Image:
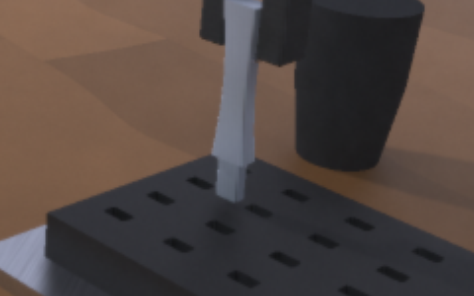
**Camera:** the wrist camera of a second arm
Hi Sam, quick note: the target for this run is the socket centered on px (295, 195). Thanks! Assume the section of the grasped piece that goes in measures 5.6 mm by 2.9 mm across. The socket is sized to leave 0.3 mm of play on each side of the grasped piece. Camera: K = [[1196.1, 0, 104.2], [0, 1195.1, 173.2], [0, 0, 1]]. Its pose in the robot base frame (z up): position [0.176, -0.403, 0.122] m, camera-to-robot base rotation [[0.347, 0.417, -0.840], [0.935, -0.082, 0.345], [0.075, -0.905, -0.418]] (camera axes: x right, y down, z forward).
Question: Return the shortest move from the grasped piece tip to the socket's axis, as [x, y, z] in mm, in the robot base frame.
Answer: [-0.8, 16.4, 0.0]
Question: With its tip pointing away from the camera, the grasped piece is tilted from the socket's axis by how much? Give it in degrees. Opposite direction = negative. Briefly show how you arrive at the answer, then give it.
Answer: If it were straight, the grasped piece would be seen about 65° from end-on
It's seen about 63° from end-on
Its top leans 65 - 63 = 2° toward the camera, so its tip points away from the camera
Final answer: 2
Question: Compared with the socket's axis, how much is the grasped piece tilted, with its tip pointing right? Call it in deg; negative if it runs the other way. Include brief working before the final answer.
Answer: Tip at [229, 196]
30 mm back along its center line: [241, 61]
If it were straight, that would be at [247, 60]
The difference has a component of 5.5 px left
At about 5.1 px/mm, that's 5.5 / 5.1 = 1.1 mm
Its top leans asin(1.1 / 30) = 2° that way, so its tip points right
Final answer: 2
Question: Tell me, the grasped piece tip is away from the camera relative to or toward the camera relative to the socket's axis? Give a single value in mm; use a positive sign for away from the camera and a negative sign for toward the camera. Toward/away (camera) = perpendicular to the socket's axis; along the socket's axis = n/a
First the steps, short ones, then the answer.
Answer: Tip at [229, 196], socket at [295, 195]
Gap along the axis ≈ 1.8 mm
Pushed straight in, it lands at [228, 204]
Its miss has a component of 18.1 px toward the camera
Scale that way ≈ 2.01 px/mm
Offset = 18.1 / 2.01 = 9.0 mm
Final answer: -9.0
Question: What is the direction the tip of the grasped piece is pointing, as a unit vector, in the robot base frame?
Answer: [-0.01, 0.05, -1.00]
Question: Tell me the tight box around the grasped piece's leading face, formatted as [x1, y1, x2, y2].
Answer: [214, 189, 244, 203]
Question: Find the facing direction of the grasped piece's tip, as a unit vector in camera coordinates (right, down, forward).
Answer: [-0.03, 0.90, 0.44]
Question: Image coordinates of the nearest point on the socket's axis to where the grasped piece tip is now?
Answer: [297, 188]
